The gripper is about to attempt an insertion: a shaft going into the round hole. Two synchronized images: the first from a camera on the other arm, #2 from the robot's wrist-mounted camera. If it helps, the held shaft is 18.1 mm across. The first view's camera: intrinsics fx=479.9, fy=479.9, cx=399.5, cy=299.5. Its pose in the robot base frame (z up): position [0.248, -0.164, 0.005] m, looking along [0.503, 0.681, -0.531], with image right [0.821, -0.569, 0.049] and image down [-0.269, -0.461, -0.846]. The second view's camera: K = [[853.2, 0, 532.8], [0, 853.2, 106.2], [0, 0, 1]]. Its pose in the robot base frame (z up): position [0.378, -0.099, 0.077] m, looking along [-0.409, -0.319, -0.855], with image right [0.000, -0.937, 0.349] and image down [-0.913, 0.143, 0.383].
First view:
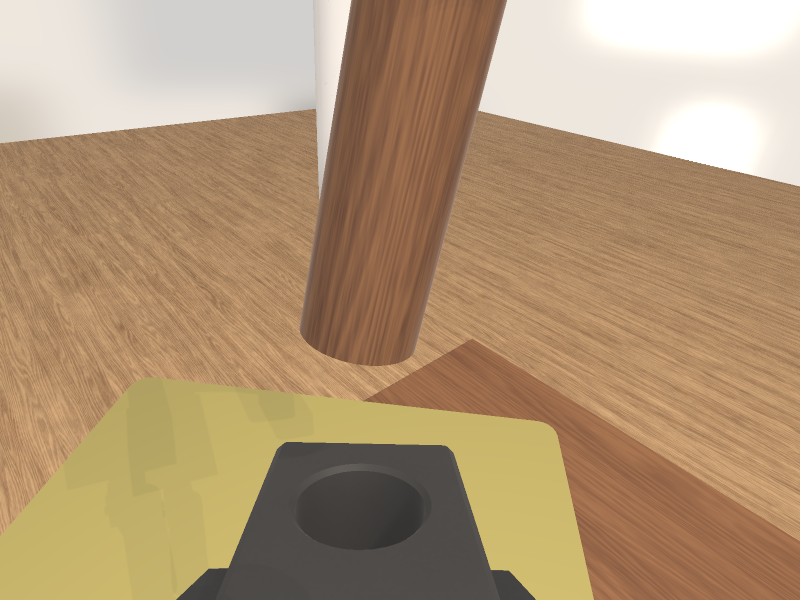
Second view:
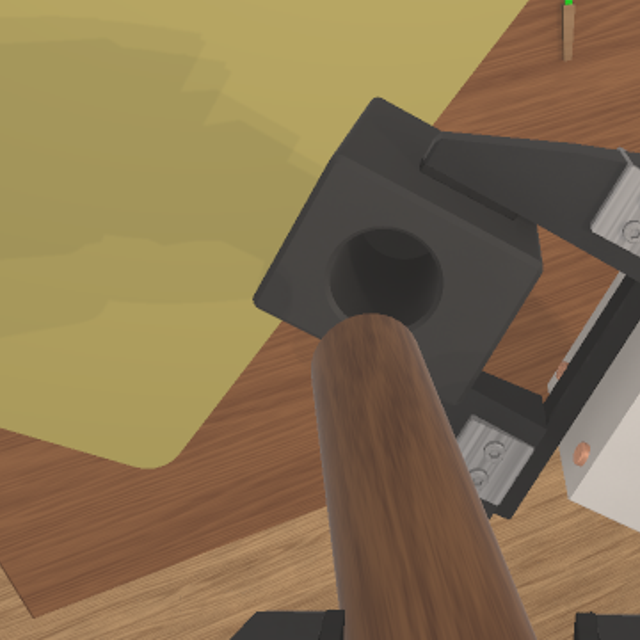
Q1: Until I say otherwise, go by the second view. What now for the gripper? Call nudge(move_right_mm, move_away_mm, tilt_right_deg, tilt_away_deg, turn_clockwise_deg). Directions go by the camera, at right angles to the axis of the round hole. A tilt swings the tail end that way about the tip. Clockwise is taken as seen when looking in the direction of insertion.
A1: nudge(-1.1, -1.6, -13, 6, 0)
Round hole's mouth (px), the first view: x=361, y=500
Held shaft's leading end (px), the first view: x=358, y=334
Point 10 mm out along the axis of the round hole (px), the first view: x=363, y=446
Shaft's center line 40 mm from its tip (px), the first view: x=417, y=52
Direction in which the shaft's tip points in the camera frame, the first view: [-0.22, 0.90, 0.37]
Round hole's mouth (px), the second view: x=383, y=282
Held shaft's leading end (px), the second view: x=366, y=364
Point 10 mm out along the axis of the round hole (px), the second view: x=377, y=304
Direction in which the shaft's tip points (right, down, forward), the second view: [-0.30, -0.16, 0.94]
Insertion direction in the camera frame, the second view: [-0.05, -0.21, 0.98]
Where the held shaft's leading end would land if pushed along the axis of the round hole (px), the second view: x=387, y=291
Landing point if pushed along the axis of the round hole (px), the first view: x=352, y=505

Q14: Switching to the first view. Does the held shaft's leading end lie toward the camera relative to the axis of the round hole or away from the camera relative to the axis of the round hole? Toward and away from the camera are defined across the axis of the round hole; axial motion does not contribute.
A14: Toward

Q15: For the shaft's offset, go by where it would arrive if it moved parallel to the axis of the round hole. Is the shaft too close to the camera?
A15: Yes.

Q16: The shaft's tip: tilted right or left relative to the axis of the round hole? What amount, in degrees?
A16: Left, 9.0°
